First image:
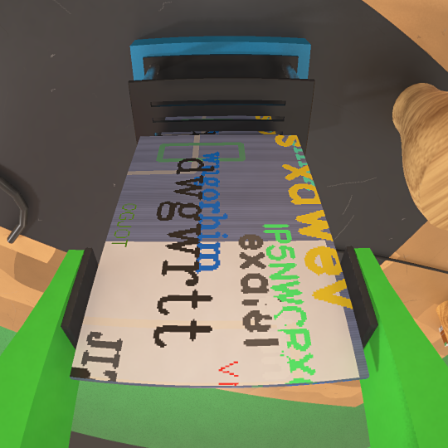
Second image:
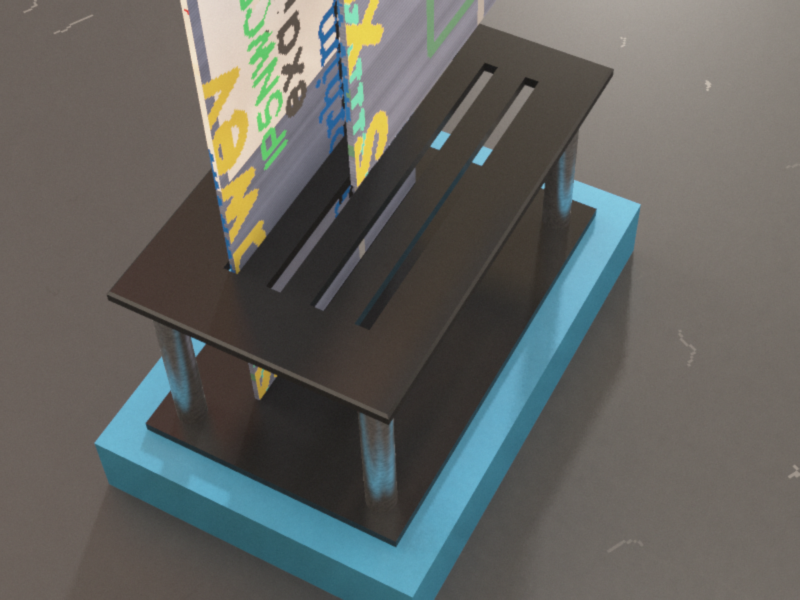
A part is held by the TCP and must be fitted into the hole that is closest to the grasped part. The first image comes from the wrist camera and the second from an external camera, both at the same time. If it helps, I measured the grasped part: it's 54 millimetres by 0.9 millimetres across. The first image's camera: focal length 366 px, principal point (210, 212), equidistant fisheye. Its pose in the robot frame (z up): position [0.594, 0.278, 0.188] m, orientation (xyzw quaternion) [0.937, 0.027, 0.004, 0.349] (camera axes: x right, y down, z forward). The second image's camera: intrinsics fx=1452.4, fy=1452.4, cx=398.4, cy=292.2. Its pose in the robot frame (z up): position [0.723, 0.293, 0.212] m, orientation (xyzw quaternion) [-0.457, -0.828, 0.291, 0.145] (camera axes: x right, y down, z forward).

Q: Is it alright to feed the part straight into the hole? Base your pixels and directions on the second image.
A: Yes. It's lined up and straight, so push it straight in.
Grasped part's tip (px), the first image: (218, 135)
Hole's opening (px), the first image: (218, 102)
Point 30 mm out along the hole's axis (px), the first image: (218, 138)
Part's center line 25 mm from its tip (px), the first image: (218, 177)
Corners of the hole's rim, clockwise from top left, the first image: (150, 101), (285, 100), (285, 105), (150, 107)
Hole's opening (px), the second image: (452, 194)
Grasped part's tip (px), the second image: (453, 54)
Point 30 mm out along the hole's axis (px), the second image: (453, 44)
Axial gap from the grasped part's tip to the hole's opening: 28 mm
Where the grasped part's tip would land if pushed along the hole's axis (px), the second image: (452, 194)
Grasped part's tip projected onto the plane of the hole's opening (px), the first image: (218, 102)
